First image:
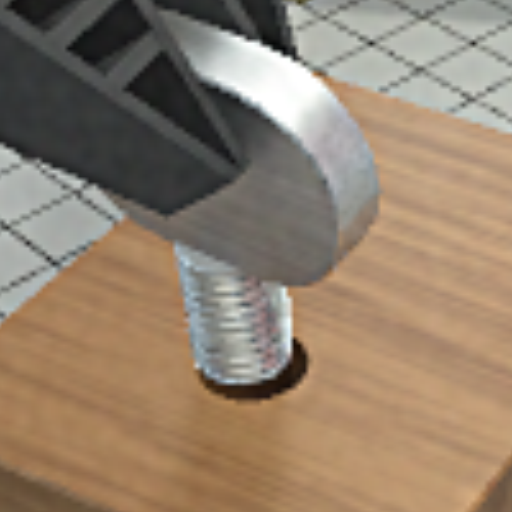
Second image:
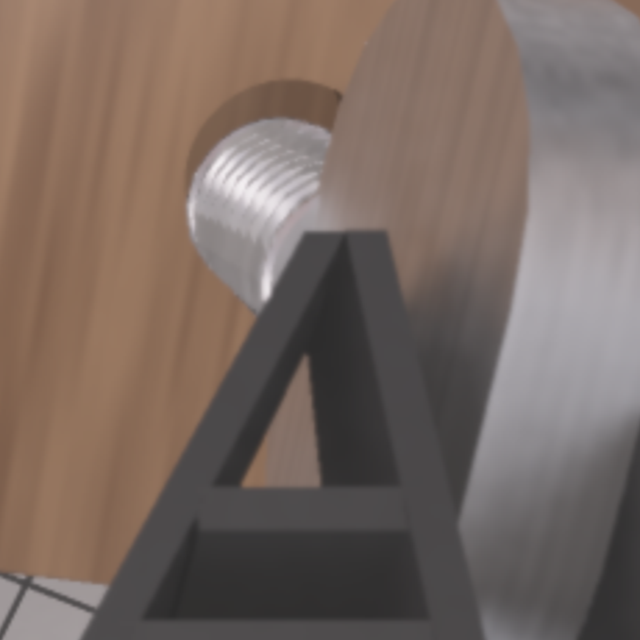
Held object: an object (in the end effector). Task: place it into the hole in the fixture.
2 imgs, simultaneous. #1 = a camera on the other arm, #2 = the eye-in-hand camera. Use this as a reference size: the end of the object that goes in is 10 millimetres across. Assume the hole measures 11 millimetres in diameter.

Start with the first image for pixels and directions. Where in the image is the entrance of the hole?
(252, 363)
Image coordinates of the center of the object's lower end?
(243, 351)
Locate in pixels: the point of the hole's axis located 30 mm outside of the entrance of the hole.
(222, 99)
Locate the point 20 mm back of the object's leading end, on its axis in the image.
(220, 197)
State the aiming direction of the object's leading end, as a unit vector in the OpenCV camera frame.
[0.01, 0.64, 0.77]
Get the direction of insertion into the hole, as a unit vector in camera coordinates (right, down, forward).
[0.00, 0.71, 0.70]
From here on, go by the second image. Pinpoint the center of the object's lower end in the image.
(272, 202)
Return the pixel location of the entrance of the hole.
(284, 177)
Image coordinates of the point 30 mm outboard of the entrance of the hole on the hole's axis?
(429, 378)
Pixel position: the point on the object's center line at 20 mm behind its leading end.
(400, 311)
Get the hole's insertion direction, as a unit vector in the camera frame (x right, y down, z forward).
[0.00, -0.28, 0.96]
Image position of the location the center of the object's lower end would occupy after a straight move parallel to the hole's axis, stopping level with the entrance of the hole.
(270, 199)
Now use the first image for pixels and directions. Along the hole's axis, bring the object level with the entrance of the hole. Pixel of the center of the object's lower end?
(244, 356)
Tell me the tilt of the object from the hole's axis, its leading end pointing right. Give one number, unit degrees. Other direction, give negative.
1
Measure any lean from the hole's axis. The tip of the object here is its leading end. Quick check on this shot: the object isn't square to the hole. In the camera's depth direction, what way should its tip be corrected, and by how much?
Toward the camera, 6°
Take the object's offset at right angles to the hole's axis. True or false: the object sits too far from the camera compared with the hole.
True
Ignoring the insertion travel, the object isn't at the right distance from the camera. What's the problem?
It's too far from the camera.
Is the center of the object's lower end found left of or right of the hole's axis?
Left
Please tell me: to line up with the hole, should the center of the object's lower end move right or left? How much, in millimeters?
0.7 mm right
